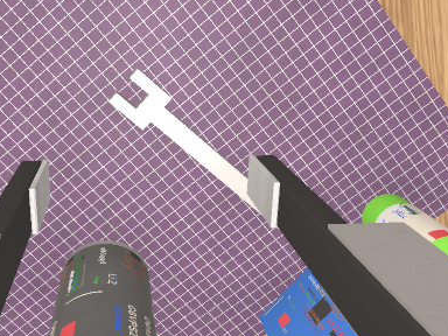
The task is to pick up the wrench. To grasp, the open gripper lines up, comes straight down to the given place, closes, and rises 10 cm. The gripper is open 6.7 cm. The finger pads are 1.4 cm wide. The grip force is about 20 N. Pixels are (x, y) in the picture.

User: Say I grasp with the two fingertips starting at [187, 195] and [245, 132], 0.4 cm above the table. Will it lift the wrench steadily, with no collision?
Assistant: Yes.
